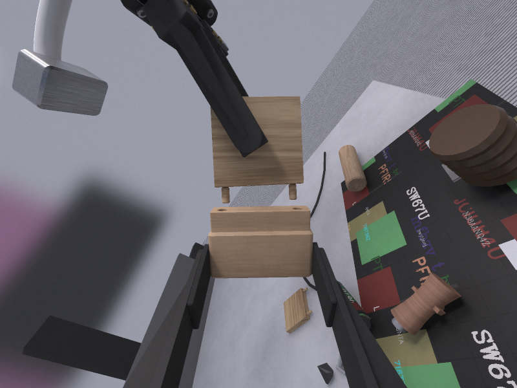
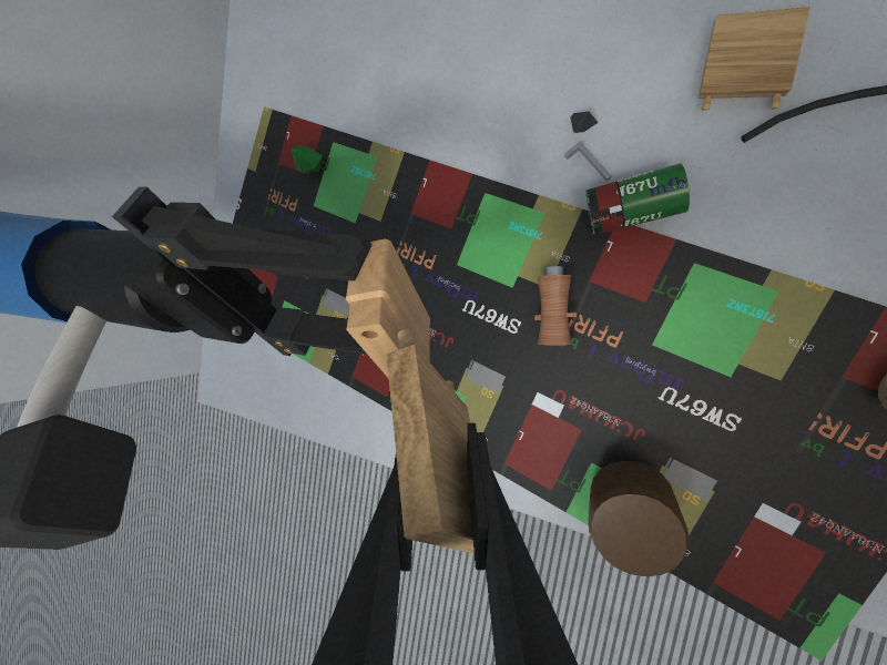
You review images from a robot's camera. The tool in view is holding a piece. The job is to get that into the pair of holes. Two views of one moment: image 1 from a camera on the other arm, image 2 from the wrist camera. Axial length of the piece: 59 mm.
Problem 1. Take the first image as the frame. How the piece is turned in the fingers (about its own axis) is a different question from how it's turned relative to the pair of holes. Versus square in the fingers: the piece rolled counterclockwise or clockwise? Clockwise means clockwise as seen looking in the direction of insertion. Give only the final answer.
counterclockwise

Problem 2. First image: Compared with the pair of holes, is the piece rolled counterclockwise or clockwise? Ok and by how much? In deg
6.0° counterclockwise

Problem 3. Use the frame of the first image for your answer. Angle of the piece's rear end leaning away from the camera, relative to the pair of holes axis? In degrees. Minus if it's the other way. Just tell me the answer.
9.5

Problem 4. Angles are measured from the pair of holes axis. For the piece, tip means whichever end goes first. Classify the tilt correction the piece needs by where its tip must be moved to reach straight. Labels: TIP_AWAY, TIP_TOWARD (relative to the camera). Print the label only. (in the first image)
TIP_AWAY

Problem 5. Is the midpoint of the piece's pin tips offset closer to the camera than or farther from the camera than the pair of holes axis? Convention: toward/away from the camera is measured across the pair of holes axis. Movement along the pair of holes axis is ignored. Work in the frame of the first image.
farther

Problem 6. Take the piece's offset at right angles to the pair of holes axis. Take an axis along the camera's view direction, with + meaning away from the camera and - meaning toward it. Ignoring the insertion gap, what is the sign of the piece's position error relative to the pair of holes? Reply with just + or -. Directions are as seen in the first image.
+

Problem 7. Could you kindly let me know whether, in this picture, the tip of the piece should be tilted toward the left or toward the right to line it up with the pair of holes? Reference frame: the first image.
The tip should be tilted toward the left.

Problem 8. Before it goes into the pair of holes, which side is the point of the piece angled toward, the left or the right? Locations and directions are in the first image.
It's angled toward the right.
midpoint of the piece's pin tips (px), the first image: (260, 201)
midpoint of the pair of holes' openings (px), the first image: (260, 208)
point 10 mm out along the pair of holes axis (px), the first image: (259, 190)
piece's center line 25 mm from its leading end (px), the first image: (257, 158)
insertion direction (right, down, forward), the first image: [0.02, 0.98, 0.19]
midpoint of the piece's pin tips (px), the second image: (428, 360)
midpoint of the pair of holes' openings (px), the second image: (391, 362)
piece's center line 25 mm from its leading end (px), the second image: (439, 426)
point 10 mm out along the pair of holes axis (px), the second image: (389, 388)
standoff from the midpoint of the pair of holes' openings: 0.9 mm
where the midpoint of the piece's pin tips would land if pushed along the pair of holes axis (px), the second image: (428, 357)
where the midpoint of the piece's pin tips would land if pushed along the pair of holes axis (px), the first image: (260, 203)
